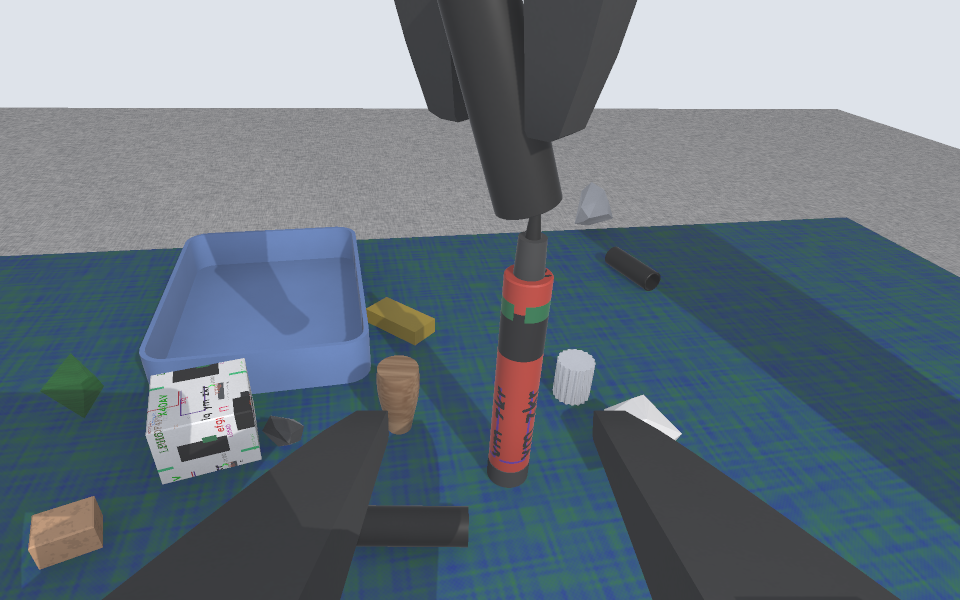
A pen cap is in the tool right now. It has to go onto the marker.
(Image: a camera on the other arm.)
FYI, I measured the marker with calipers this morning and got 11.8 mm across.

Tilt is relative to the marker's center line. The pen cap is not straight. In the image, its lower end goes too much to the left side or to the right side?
right

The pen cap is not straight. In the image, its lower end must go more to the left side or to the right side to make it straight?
left

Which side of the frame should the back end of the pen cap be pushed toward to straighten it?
Right

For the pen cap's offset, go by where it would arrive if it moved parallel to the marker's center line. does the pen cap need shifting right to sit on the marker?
yes

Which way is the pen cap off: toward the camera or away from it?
Toward the camera, 67.5 mm.

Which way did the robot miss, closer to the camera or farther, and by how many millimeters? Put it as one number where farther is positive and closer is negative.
-67.5 mm
